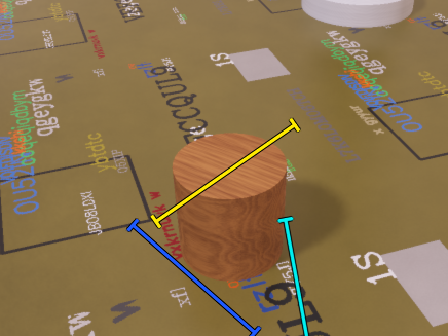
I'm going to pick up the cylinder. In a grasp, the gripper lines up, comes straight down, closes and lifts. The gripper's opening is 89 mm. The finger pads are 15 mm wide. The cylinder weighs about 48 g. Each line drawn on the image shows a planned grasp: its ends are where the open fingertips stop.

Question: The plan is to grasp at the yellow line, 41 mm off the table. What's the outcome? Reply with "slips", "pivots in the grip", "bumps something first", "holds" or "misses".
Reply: holds
